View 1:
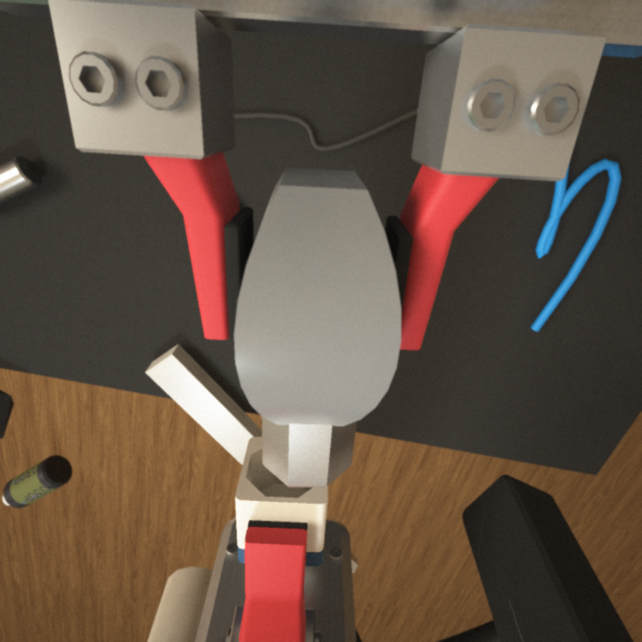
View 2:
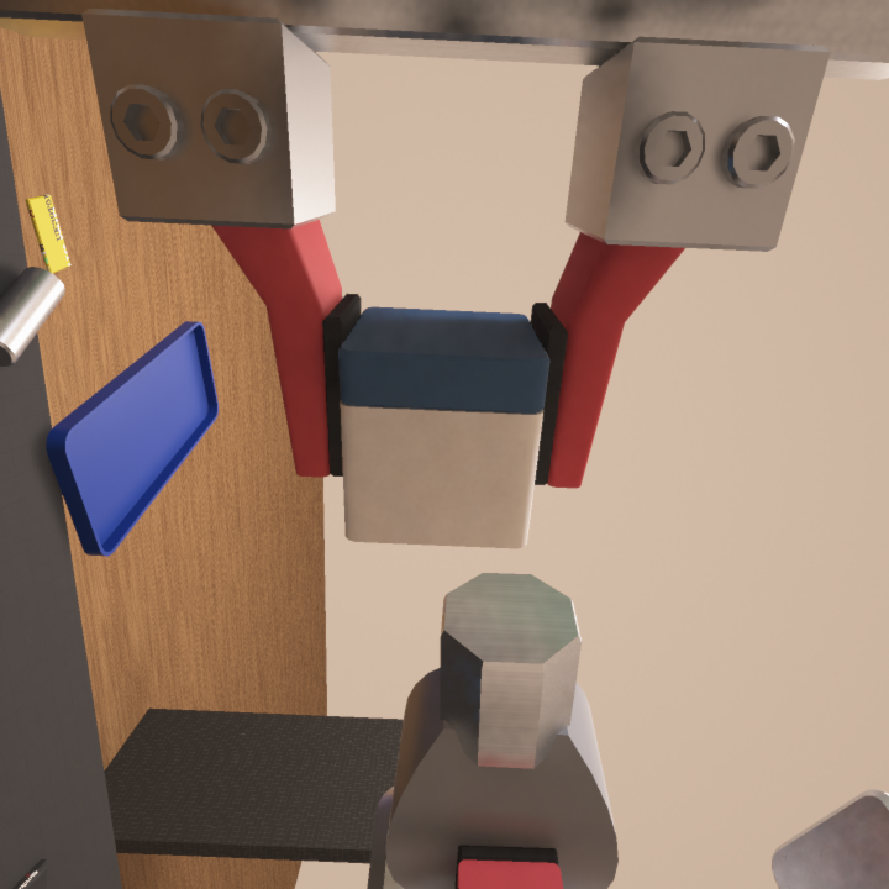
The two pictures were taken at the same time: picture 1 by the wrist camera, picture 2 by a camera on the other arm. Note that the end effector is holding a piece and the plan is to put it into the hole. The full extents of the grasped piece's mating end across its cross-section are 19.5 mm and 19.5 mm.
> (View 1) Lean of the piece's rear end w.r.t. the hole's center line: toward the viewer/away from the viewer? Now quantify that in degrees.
Toward, 2 deg
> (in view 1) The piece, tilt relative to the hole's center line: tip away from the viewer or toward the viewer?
Away
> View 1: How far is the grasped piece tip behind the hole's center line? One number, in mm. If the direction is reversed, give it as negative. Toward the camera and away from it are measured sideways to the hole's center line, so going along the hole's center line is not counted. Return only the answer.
-11
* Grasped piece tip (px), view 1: (306, 454)
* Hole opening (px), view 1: (285, 467)
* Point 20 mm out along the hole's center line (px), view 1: (286, 407)
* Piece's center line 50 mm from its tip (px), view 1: (318, 241)
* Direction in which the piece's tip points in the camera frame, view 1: [-0.06, 0.88, 0.47]
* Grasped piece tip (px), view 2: (509, 613)
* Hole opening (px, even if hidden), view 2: (438, 498)
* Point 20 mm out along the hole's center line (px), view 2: (433, 609)
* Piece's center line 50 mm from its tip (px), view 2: (495, 828)
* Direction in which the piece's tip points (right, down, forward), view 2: [0.00, -0.90, -0.43]
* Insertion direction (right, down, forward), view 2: [0.04, -0.90, -0.43]
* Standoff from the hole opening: 15 mm
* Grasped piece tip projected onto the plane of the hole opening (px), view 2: (520, 523)
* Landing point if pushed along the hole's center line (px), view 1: (304, 502)
